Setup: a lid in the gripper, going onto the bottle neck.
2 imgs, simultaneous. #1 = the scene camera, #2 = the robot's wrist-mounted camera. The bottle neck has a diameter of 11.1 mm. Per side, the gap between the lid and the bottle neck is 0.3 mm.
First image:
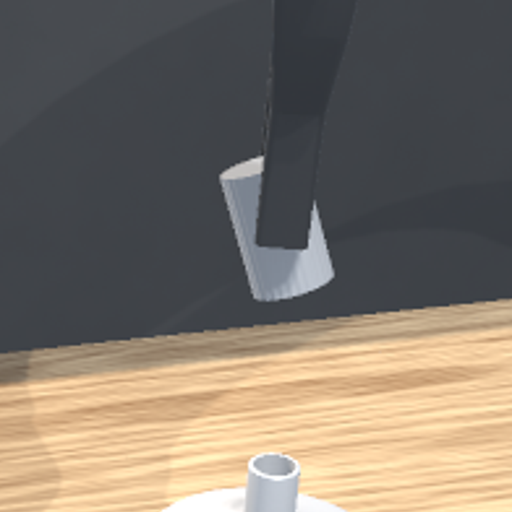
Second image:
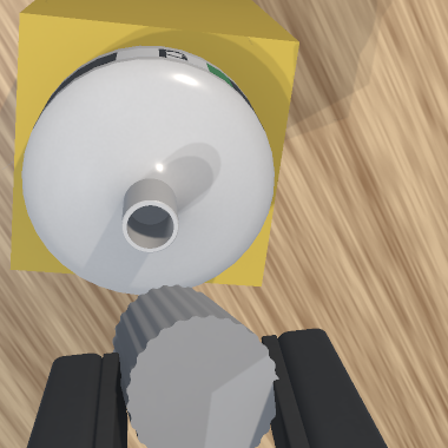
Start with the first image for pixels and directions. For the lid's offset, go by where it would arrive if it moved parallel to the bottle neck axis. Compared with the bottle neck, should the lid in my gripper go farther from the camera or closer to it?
It should go closer to the camera.
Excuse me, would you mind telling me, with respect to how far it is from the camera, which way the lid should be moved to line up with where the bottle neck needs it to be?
Nearer the camera
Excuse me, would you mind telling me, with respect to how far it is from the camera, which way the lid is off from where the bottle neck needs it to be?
Too far from the camera
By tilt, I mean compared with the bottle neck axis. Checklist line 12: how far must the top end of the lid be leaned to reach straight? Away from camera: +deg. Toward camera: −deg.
-7°
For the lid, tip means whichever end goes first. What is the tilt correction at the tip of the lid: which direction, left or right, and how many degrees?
Left, 21°
